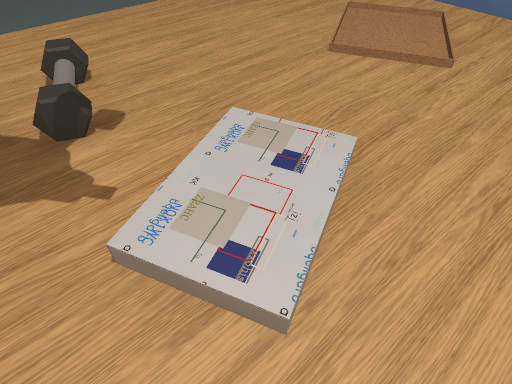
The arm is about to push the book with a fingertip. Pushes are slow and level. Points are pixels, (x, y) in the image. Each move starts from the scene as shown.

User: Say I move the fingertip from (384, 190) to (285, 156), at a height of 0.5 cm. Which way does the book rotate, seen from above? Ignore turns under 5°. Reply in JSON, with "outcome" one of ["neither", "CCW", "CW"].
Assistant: {"outcome": "CCW"}

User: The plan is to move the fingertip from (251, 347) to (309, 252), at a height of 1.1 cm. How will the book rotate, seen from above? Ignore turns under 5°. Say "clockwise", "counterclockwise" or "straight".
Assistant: counterclockwise

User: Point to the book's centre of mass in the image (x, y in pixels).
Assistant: (252, 191)

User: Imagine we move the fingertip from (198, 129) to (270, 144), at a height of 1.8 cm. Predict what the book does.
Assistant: It slides, and turns clockwise by about 25° (seen from above).

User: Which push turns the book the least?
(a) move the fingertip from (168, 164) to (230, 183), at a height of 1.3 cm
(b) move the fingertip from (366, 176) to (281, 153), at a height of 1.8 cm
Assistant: (a)

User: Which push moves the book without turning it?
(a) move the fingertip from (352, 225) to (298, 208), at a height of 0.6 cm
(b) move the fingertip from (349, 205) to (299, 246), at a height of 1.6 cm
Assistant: (a)
